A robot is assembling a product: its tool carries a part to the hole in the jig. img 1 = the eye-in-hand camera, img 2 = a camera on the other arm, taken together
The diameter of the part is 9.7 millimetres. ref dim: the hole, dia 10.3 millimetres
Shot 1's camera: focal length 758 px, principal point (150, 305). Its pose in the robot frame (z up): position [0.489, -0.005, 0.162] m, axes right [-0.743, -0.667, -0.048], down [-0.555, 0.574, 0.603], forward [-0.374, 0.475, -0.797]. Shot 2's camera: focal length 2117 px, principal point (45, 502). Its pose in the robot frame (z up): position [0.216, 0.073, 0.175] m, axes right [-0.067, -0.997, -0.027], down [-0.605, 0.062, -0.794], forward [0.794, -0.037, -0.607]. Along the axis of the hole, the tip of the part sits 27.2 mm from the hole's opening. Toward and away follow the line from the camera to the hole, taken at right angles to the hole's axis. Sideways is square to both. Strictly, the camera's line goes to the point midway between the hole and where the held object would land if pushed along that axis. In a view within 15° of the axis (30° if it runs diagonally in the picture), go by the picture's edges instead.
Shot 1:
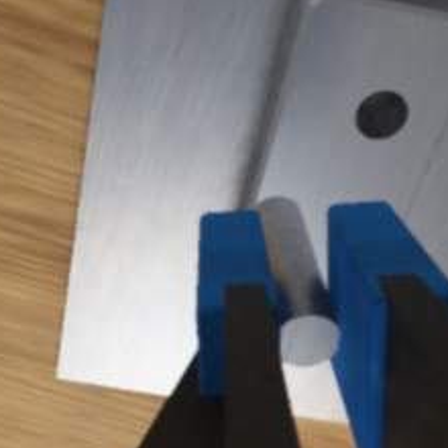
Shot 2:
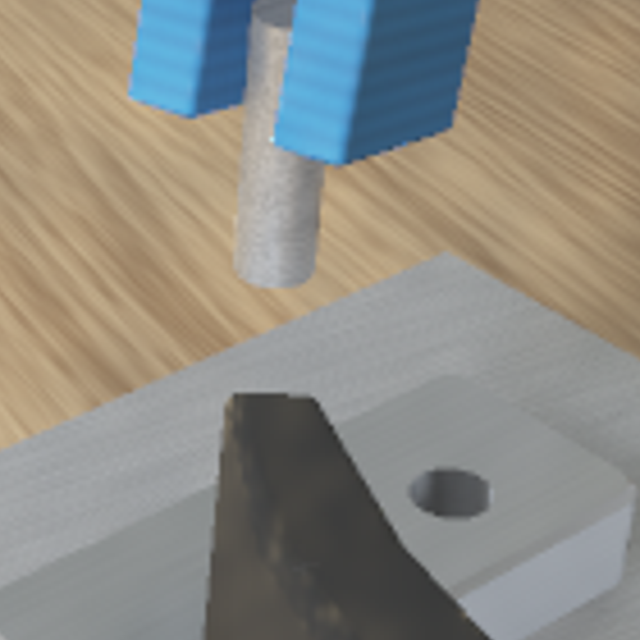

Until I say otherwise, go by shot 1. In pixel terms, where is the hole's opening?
(381, 115)
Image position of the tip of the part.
(275, 220)
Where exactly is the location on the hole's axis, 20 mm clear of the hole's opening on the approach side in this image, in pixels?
(403, 161)
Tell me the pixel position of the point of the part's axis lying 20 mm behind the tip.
(292, 287)
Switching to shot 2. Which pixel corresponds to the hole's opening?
(451, 493)
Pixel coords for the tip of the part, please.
(274, 265)
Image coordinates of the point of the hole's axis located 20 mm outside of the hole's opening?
(466, 357)
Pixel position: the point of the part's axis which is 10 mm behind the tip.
(280, 193)
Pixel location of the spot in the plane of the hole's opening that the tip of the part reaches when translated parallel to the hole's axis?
(265, 451)
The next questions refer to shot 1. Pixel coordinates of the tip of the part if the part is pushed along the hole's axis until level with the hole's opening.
(264, 152)
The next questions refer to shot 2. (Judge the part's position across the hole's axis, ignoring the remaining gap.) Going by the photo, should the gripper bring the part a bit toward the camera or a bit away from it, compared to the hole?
A bit toward the camera, 5.9 mm.
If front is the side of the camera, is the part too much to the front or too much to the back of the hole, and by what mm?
Too much to the back, 5.9 mm.
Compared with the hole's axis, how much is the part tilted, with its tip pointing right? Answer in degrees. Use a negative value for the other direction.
-2
